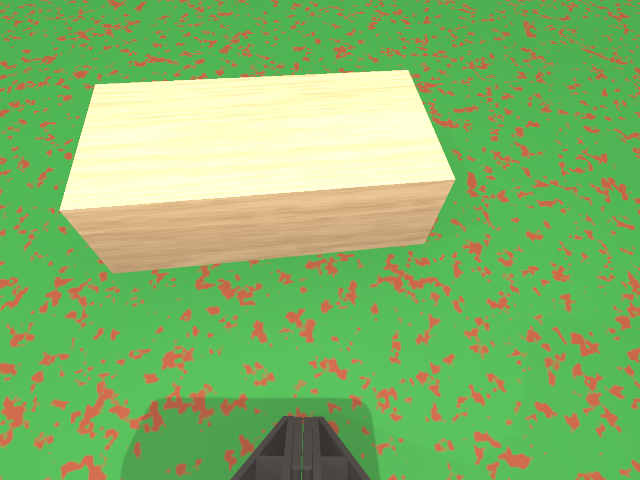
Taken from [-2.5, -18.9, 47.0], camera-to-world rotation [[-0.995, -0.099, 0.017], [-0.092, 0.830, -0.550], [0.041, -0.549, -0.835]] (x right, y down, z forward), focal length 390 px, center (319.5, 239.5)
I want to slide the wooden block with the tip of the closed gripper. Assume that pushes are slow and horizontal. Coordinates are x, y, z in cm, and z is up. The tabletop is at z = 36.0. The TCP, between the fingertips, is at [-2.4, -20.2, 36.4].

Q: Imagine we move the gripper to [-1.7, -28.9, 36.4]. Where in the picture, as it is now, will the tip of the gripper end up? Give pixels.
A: [311, 170]

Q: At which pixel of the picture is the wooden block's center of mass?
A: [266, 167]

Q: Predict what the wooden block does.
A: It slides, and turns counterclockwise by about 30° (seen from above).
